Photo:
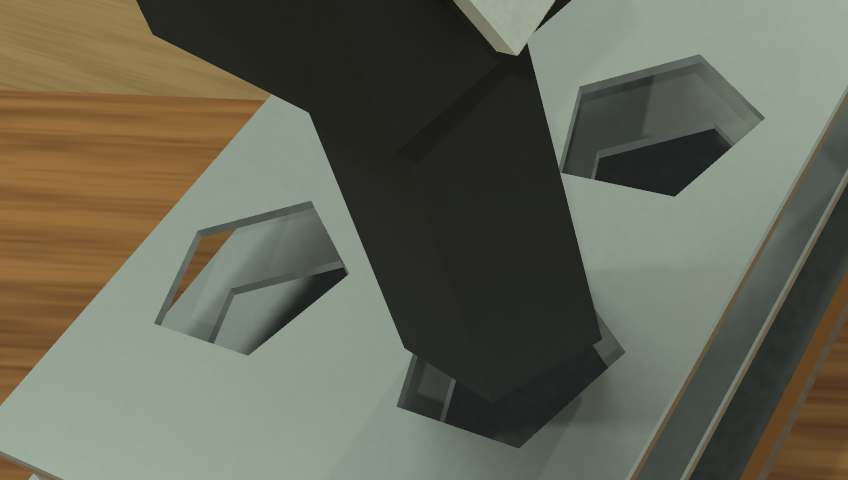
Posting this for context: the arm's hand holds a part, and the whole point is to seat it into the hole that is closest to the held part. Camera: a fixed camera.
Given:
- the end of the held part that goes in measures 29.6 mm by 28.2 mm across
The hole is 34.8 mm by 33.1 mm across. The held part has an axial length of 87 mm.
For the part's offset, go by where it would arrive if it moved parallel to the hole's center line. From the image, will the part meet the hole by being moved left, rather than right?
Yes
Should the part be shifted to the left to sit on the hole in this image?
Yes
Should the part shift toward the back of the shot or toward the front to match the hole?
Toward the front
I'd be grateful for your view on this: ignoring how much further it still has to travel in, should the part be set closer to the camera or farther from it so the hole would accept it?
closer
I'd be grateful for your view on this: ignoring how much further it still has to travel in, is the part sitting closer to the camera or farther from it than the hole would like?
farther
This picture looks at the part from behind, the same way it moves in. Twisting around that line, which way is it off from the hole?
Clockwise.
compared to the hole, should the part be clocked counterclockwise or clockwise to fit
counterclockwise
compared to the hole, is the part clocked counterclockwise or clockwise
clockwise
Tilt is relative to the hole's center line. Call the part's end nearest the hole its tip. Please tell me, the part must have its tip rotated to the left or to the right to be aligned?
To the right.
